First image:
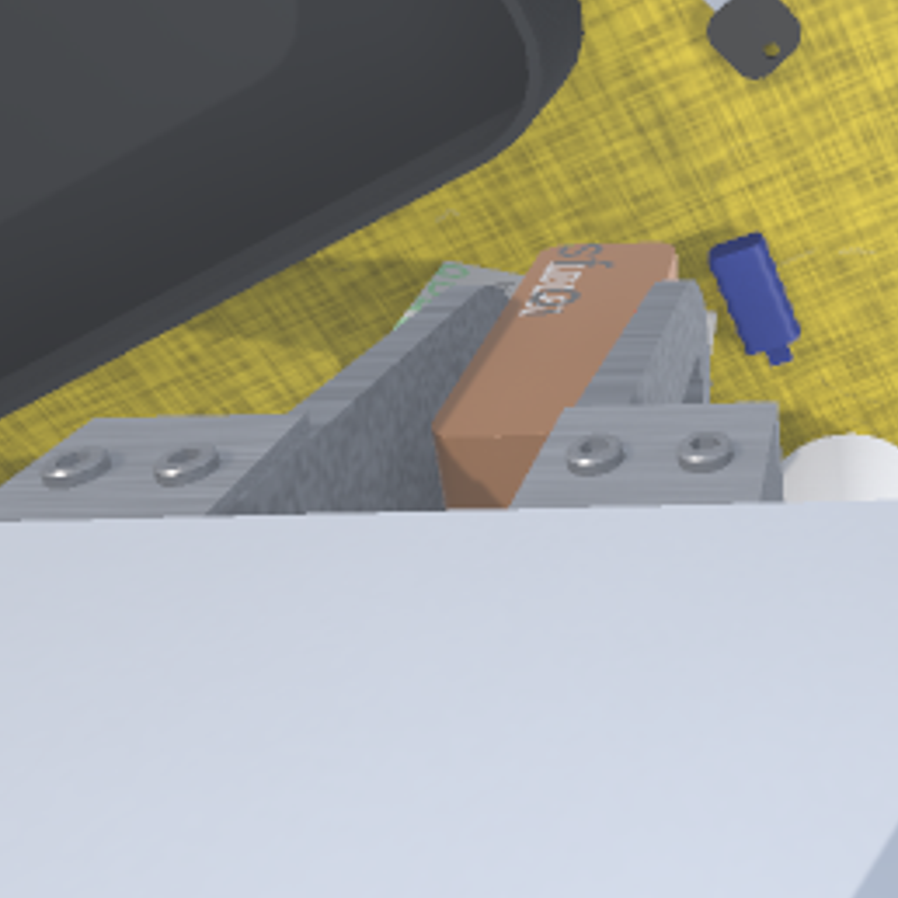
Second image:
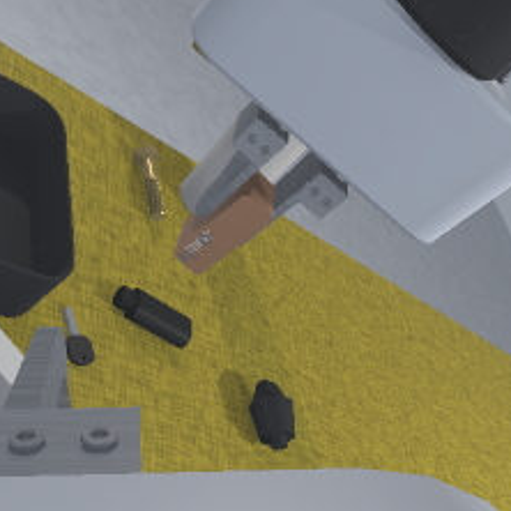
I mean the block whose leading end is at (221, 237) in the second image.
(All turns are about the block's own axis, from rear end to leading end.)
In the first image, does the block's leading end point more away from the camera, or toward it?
Away
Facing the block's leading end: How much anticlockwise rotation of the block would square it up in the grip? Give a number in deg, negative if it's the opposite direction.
4
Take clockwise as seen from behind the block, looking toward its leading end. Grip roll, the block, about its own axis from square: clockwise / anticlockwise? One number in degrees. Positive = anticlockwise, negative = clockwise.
4
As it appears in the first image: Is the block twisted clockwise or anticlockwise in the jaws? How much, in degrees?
Anticlockwise, 4°
